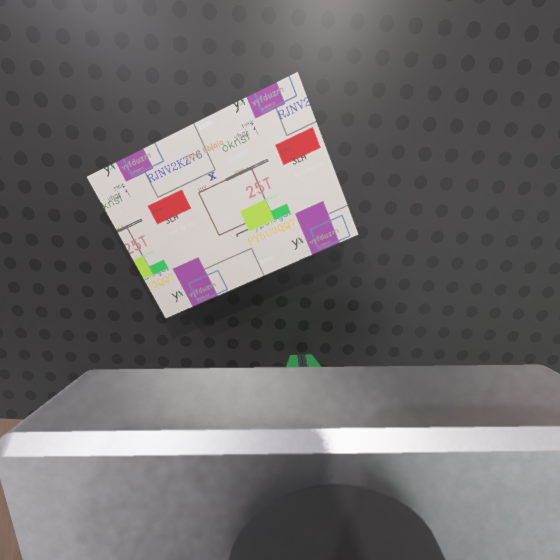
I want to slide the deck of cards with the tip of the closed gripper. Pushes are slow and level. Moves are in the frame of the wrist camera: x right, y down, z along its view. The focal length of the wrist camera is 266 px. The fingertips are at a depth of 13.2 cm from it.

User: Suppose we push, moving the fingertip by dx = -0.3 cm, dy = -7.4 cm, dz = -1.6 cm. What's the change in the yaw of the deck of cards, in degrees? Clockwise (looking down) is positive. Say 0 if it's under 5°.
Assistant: -28
